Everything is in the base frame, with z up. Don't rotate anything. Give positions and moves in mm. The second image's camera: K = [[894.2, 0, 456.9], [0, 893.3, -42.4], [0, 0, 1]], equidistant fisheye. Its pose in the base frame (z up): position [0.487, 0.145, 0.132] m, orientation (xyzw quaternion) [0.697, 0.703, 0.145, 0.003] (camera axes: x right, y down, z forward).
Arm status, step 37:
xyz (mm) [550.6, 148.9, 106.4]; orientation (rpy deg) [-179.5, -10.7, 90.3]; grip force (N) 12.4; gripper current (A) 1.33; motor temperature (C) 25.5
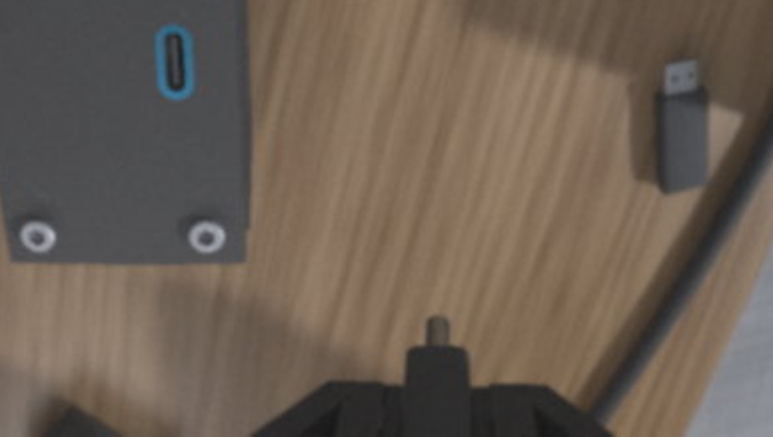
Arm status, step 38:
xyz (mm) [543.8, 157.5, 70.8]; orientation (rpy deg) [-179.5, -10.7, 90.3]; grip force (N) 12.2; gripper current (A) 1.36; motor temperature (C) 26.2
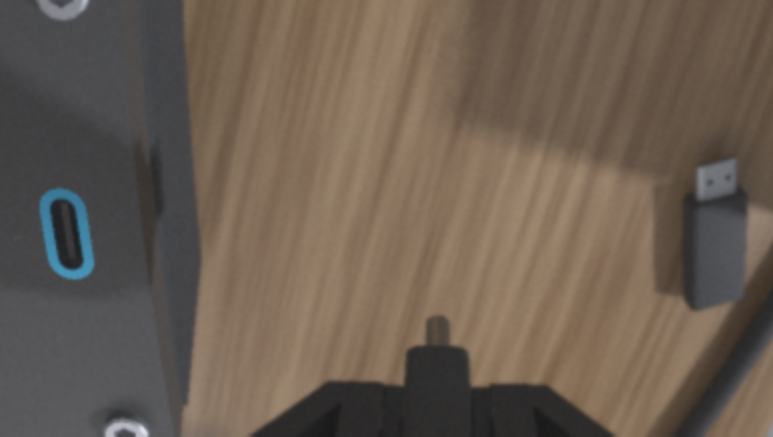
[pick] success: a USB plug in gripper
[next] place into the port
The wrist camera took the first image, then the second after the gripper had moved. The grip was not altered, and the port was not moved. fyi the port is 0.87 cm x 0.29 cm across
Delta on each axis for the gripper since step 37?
[-6.8, 8.6, -35.6]
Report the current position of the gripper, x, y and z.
[543.8, 157.5, 70.8]
